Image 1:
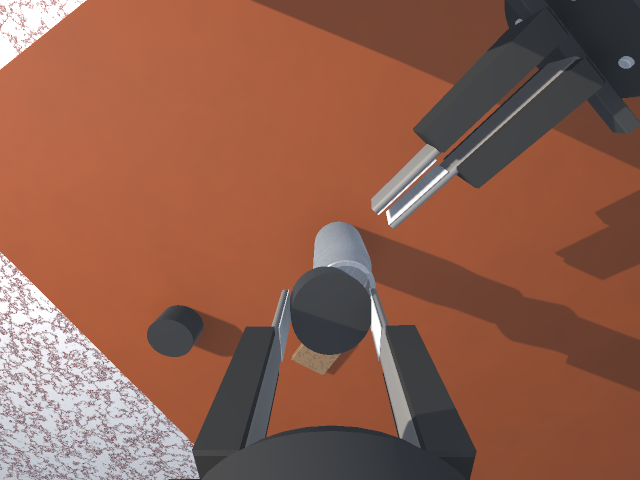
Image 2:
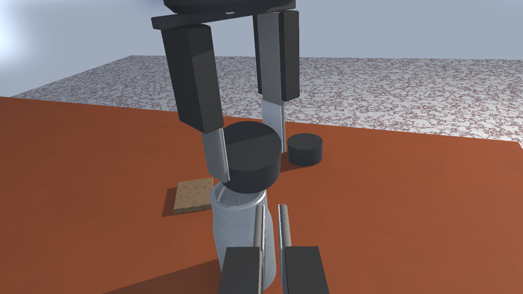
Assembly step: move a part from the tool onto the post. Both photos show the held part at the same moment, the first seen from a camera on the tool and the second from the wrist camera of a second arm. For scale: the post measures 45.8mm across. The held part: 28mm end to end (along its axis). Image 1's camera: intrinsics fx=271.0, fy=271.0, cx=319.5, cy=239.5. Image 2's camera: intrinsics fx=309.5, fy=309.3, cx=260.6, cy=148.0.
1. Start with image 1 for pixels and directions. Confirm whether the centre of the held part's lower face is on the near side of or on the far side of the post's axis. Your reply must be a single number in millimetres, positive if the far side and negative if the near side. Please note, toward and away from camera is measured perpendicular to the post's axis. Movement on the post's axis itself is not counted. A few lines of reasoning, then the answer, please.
Image 1: leading end at (325, 301), post at (345, 288)
Image 2: leading end at (248, 167), post at (237, 190)
Let g be the gap along the axis, d the offset away from image 1's camera, and s the offset to the right in image 1
s ≈ -15.9 mm
In image 1 it looks 7.3 mm out along the axis: 0.5 g + 0.86 d + 0.07 s = 7.3
In image 2 it looks 17.2 mm out along the axis: 0.8 g + 0.47 d - 0.36 s = 17.2
Solving: g = 13.1 mm, d = 2.2 mm
=> 2.2
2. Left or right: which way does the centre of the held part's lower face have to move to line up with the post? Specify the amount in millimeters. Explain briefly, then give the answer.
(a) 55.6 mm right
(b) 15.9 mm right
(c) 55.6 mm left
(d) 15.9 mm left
Leading end at (325, 301), post at (345, 288)
Gap along the axis ≈ 13.0 mm
Pushed straight on, it lands at (325, 292)
Its miss has a component of 20.8 px left
Scale that way ≈ 1.31 px/mm
Offset = 20.8 / 1.31 = 15.9 mm
=> b
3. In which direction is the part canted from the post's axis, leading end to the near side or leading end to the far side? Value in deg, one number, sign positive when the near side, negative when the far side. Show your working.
Leading end at (325, 301)
20 mm back along its center line: (330, 310)
If it were straight, that would be at (325, 318)
The difference has a component of 7.1 px to the near side
At about 1.31 px/mm, that's 7.1 / 1.31 = 5.4 mm
Its tail end leans asin(5.4 / 20) = 16° that way, so its leading end points to the far side
=> -16
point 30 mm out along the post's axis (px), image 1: (349, 310)
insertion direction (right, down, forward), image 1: [0.00, -0.33, 0.94]
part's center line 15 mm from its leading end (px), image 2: (247, 155)
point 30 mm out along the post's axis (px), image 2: (233, 159)
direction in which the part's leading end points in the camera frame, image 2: [0.00, 0.67, 0.74]
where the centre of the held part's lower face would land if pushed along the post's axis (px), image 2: (249, 180)
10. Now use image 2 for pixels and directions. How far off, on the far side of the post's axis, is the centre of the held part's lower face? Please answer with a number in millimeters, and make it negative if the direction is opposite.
11.7
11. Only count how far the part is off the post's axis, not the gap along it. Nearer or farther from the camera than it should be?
farther
